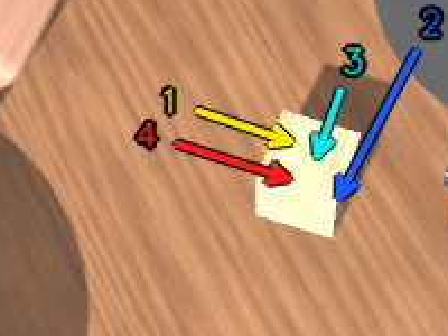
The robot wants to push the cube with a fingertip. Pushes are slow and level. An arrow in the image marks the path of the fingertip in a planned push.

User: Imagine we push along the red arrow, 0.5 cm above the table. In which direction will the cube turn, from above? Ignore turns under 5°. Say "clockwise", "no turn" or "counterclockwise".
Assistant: no turn
